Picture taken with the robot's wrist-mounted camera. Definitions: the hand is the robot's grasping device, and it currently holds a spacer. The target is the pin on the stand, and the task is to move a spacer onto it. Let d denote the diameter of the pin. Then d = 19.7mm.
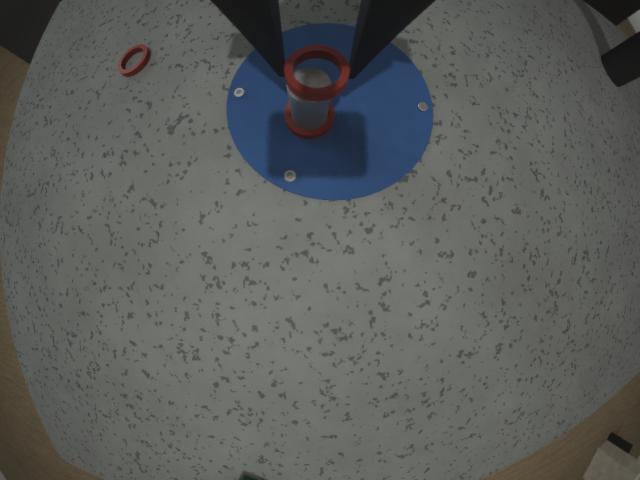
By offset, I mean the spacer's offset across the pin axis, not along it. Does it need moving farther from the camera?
No.
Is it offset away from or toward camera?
Away
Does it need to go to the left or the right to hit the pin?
left
